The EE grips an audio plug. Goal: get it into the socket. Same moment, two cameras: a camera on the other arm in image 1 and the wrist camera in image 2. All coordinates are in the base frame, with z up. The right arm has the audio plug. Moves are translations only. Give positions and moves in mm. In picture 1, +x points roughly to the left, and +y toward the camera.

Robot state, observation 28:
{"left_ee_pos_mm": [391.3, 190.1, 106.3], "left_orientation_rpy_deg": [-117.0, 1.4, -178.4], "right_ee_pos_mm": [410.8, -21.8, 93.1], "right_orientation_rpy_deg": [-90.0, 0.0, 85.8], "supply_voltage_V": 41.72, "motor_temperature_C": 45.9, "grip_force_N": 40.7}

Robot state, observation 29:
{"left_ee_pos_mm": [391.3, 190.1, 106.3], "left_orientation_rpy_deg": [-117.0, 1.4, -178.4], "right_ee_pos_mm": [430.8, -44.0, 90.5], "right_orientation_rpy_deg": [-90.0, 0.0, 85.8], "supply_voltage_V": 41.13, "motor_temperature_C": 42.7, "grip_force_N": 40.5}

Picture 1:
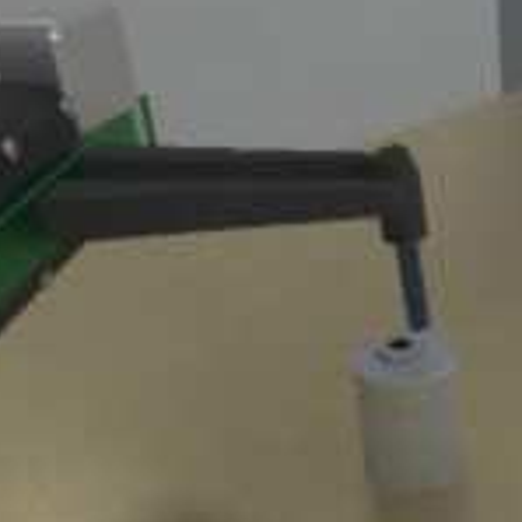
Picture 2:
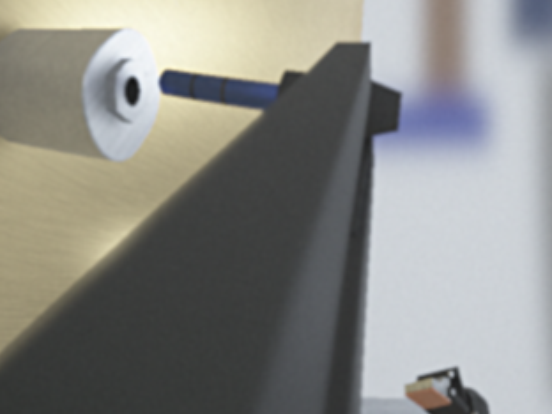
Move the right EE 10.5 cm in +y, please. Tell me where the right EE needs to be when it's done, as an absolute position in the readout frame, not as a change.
[430.8, 61.0, 90.5]

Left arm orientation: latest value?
[-117.0, 1.4, -178.4]
